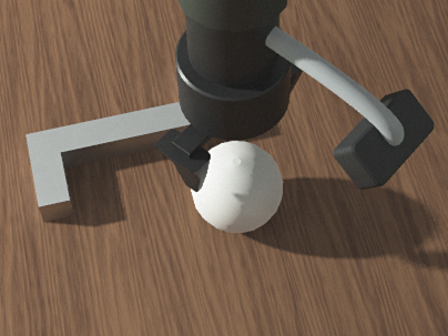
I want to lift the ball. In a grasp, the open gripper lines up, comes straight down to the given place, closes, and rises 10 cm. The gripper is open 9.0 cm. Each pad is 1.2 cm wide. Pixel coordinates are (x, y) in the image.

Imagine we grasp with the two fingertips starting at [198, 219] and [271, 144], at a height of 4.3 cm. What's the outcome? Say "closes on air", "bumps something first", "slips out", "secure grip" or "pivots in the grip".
secure grip
